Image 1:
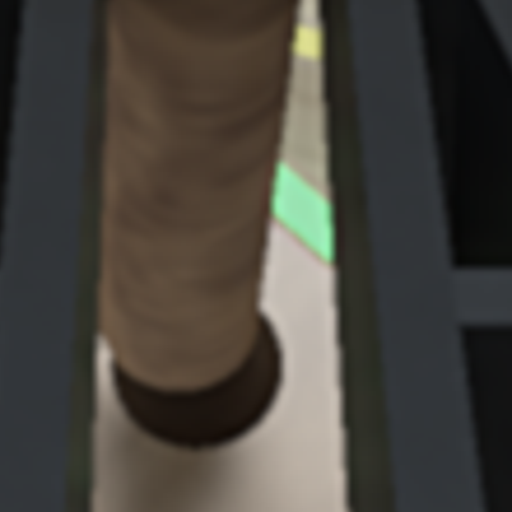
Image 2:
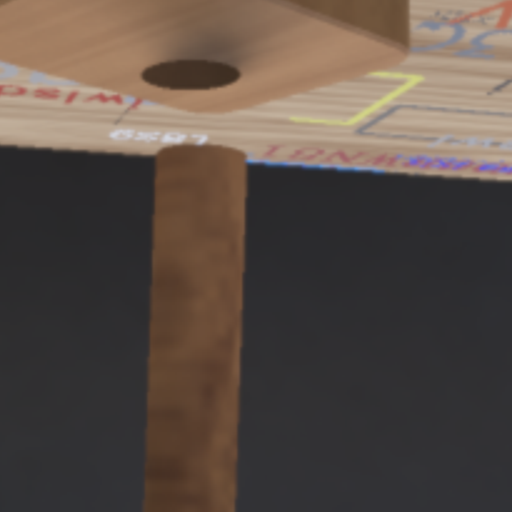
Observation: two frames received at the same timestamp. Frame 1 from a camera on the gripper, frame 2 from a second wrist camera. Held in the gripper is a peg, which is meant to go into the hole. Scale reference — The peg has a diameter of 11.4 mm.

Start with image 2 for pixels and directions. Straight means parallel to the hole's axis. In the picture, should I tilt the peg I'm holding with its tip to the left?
Yes

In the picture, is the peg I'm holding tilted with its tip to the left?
No
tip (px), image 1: [178, 310]
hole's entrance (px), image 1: [197, 364]
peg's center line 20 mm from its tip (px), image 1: [188, 189]
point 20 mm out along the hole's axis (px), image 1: [198, 253]
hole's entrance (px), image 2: [190, 75]
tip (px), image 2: [201, 155]
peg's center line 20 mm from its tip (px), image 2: [196, 312]
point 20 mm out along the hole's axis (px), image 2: [190, 232]
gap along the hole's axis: 10.1 mm
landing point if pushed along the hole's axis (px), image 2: [201, 75]
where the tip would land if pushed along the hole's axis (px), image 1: [178, 364]
